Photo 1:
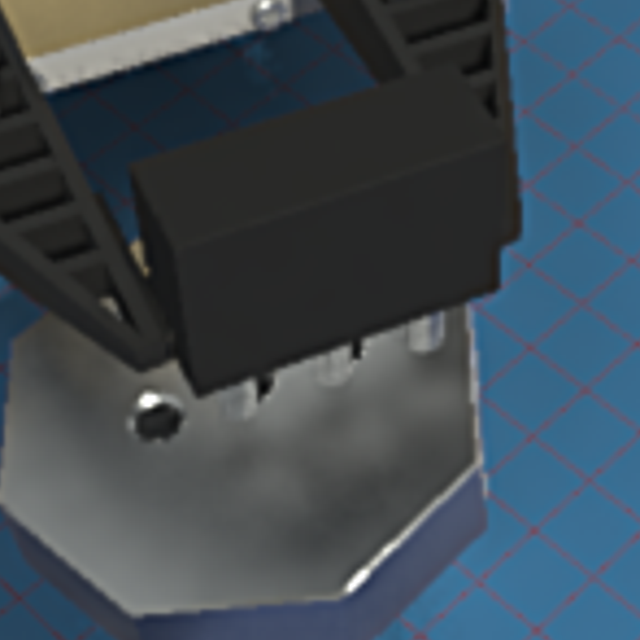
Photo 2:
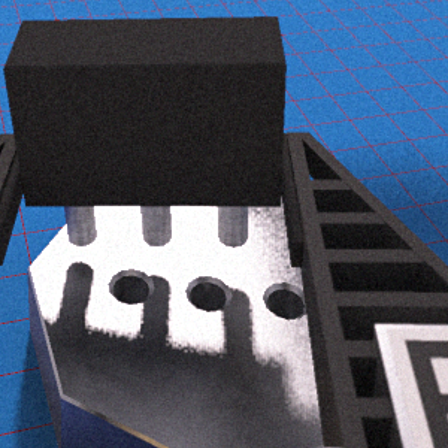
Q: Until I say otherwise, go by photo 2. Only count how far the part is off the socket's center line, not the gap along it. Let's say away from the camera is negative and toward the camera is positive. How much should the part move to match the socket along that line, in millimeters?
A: +6.3 mm
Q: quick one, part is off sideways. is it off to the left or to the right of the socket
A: to the left
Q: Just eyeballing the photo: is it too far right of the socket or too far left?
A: It's too far left.
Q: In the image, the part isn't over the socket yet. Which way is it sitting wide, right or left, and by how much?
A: Left, 8.8 mm
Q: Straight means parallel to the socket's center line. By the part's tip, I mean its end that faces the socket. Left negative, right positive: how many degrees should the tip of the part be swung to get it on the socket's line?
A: -6°
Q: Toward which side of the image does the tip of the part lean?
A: Right
